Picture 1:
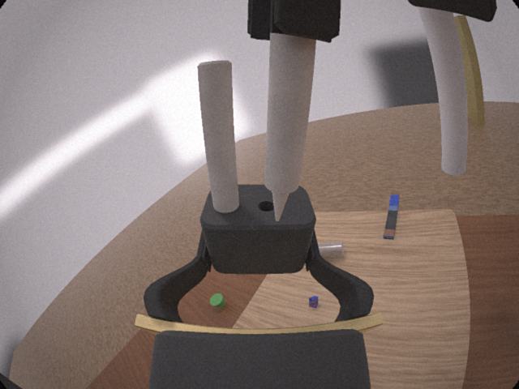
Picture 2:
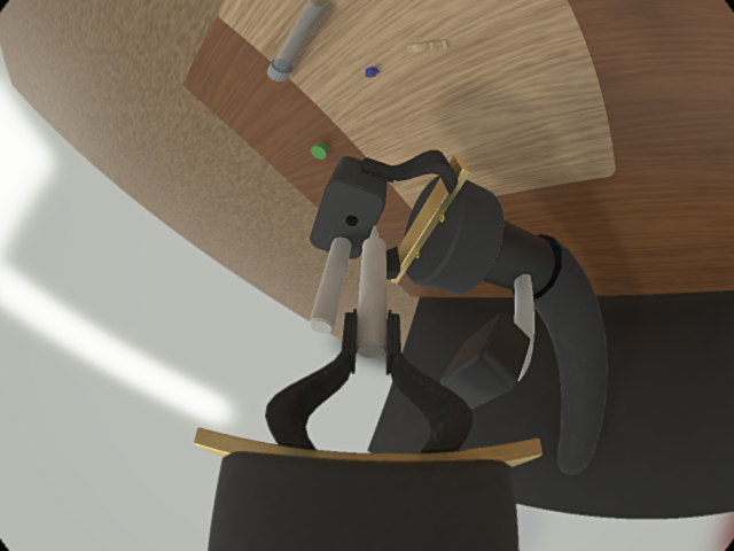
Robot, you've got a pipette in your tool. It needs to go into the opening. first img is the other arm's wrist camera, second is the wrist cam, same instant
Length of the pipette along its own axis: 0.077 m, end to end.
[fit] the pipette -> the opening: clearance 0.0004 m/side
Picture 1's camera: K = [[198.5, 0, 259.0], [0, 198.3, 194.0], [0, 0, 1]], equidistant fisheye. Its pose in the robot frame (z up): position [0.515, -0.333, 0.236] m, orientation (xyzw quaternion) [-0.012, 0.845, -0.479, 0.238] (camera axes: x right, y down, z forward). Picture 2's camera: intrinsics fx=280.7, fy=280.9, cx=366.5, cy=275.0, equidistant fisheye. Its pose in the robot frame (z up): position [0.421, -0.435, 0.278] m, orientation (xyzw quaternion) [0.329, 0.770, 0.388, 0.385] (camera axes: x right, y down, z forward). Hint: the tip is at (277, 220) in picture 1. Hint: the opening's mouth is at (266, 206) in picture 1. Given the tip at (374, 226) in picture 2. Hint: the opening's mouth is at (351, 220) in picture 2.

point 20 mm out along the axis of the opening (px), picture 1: (267, 166)
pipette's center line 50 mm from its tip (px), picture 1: (290, 83)
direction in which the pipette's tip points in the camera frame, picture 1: [-0.02, 0.79, 0.62]
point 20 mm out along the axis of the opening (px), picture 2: (346, 242)
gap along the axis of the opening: 2.9 mm
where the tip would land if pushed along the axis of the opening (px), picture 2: (375, 223)
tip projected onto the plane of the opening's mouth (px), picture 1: (276, 225)
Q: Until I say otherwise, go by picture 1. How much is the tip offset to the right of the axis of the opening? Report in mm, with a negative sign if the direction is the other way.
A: 4.8
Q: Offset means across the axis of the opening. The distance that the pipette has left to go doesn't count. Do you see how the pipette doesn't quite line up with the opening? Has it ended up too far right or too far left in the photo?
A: It's ended up too far right.
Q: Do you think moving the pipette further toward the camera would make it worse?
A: Yes
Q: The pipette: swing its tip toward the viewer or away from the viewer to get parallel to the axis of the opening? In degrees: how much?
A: toward, 3°
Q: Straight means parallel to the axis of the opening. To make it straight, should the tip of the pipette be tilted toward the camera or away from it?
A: The tip should be tilted 3° toward the camera.
